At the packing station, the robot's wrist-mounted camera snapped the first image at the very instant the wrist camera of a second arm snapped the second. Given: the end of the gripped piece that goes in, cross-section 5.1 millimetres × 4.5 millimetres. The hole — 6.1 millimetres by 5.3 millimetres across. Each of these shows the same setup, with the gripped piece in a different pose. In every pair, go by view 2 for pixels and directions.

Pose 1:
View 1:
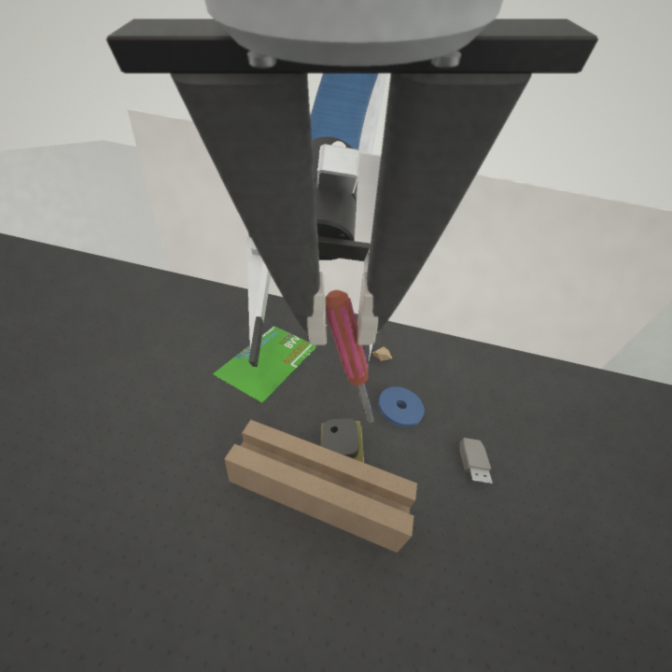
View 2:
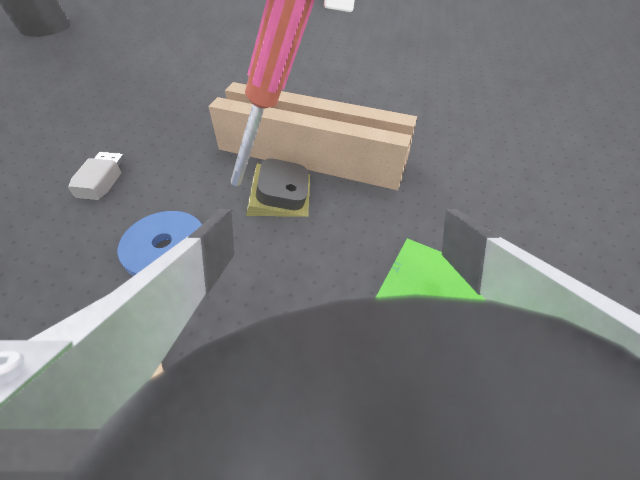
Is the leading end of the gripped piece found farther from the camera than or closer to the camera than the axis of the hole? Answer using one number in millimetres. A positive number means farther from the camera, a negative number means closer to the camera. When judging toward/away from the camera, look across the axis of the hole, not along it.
-5.7
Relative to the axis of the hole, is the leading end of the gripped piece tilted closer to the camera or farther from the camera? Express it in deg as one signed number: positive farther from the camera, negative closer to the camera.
0
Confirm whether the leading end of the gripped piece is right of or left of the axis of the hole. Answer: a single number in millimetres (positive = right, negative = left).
-27.6

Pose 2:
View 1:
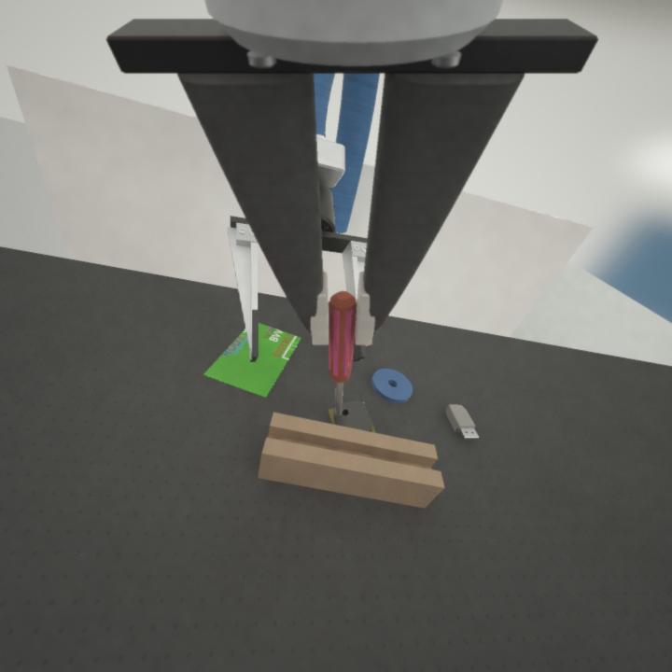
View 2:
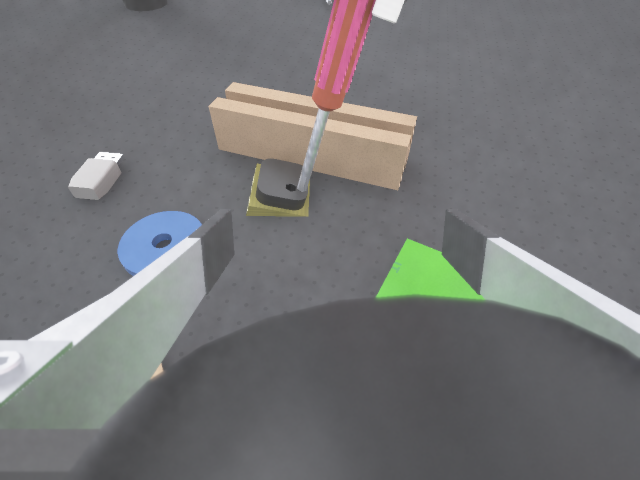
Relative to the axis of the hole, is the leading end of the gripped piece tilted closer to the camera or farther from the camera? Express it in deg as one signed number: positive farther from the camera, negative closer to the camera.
-4
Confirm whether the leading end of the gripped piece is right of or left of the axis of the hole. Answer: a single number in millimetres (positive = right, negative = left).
5.4

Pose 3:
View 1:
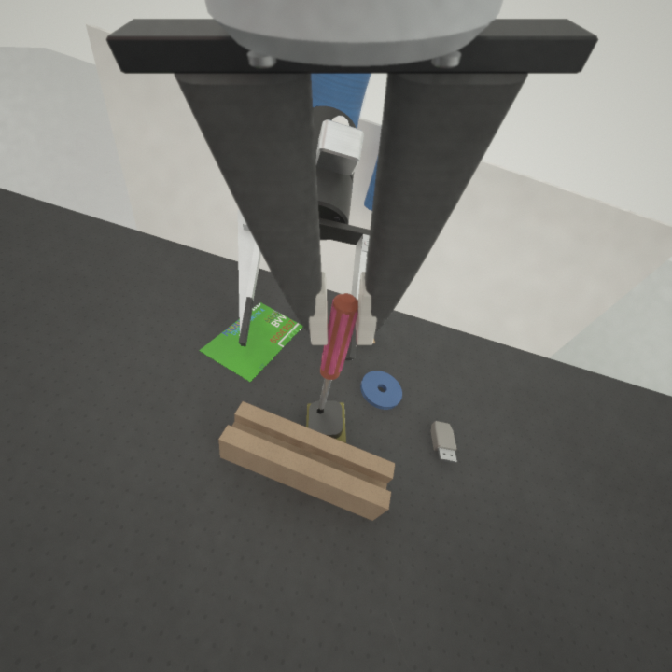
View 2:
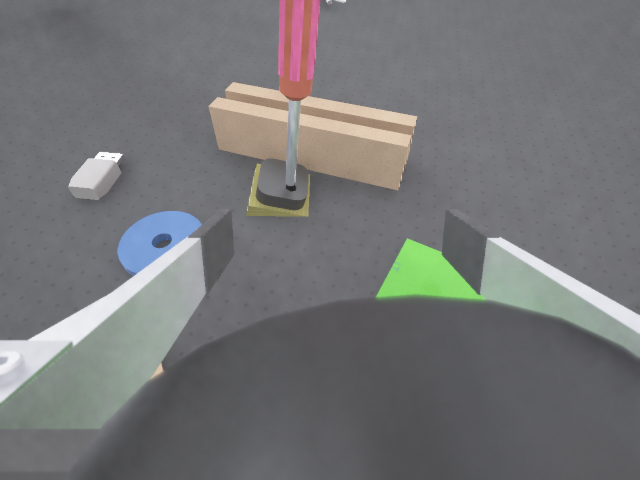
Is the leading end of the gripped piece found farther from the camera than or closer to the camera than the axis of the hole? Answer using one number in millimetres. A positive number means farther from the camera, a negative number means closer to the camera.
-1.4
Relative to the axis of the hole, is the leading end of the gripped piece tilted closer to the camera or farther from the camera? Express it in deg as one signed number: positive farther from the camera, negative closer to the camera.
-1
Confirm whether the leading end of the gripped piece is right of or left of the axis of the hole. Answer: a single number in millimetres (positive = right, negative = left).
-0.9

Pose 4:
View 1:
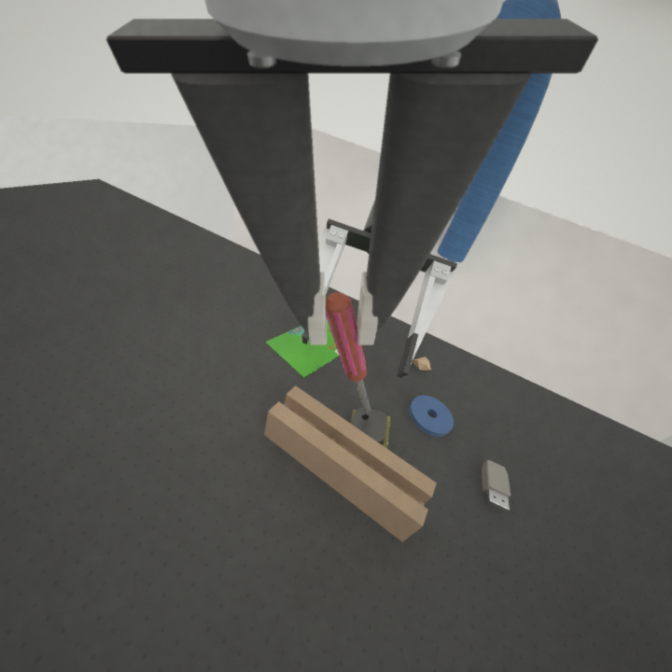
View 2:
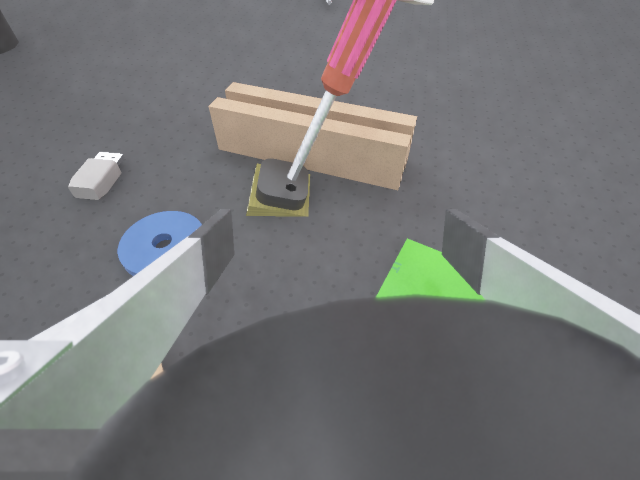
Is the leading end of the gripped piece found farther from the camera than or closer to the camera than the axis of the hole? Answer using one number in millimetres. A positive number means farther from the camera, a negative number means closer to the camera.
-1.1
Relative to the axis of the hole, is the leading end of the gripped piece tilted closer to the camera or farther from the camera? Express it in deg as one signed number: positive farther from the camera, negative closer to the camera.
-13
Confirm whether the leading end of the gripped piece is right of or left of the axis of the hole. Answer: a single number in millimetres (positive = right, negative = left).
-1.1

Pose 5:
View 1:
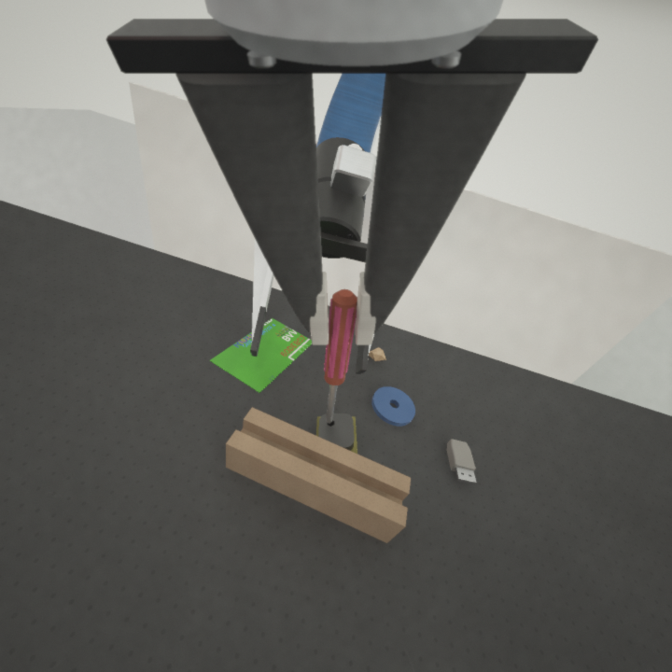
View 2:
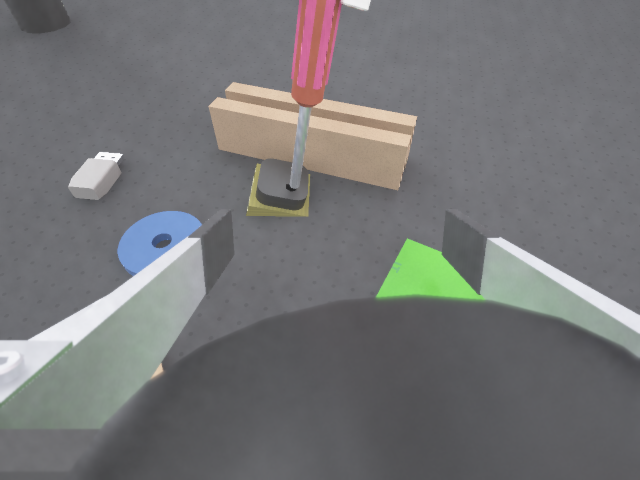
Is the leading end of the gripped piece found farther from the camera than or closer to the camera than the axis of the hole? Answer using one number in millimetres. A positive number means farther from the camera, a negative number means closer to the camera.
-0.4
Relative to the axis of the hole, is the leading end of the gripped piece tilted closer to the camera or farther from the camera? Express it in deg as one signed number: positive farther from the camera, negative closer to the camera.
-1
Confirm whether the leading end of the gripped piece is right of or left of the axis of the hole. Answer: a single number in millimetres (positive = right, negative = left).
1.4
